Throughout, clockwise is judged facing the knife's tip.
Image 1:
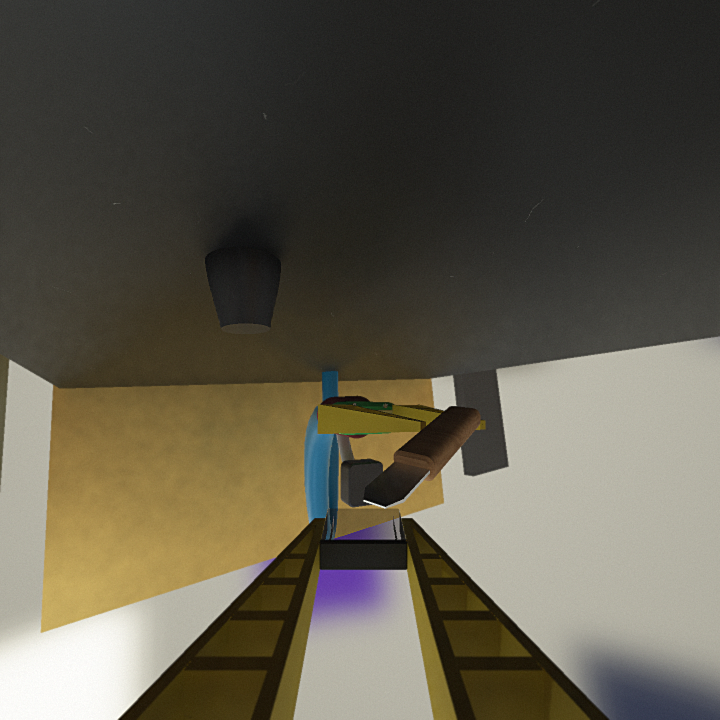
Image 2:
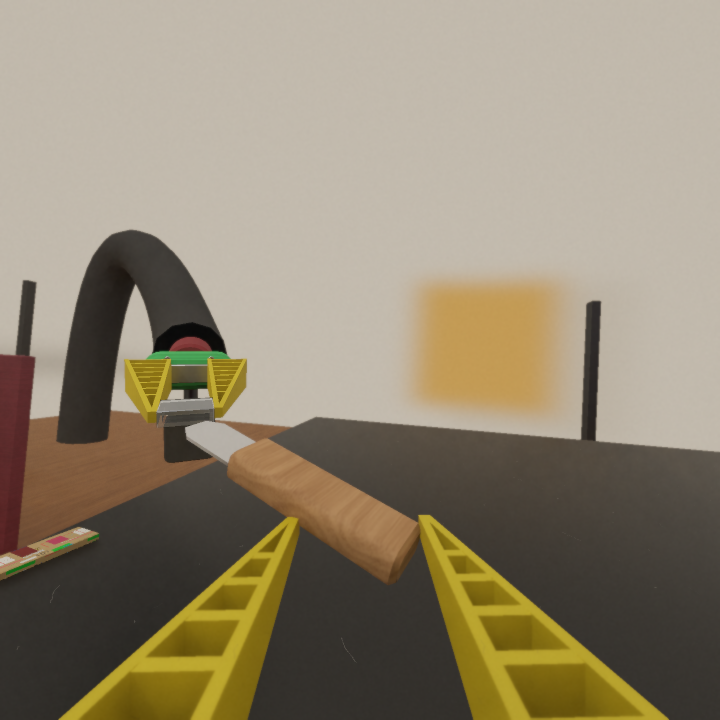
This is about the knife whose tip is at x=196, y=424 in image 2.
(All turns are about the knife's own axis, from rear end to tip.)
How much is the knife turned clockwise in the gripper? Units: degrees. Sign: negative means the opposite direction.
-22.6
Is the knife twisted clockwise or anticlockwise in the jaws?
anticlockwise
